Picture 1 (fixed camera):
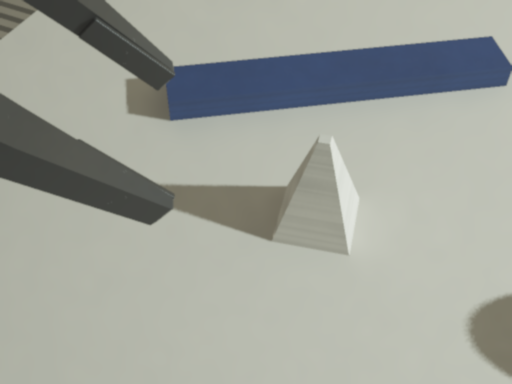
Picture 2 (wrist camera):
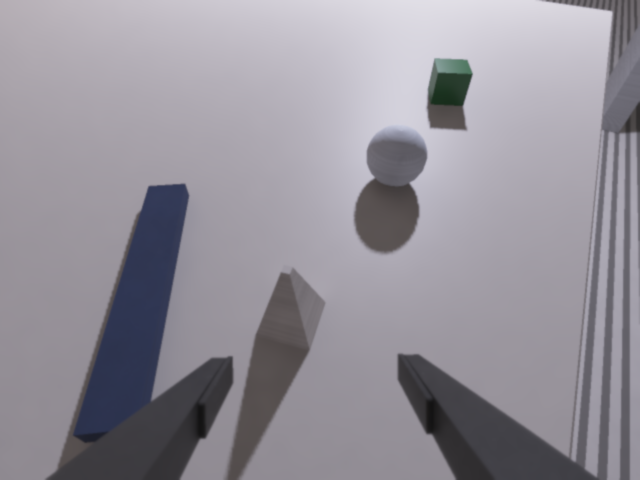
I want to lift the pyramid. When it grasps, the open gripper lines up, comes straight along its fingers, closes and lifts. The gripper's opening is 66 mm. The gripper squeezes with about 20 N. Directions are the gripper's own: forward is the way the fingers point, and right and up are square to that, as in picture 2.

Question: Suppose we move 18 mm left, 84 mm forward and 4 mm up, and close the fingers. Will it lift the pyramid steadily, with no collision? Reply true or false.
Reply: true

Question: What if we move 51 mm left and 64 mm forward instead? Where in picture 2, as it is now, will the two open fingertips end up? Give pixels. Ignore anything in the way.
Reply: (167, 327) and (284, 325)

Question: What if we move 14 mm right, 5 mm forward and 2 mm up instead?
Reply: (270, 360) and (428, 357)
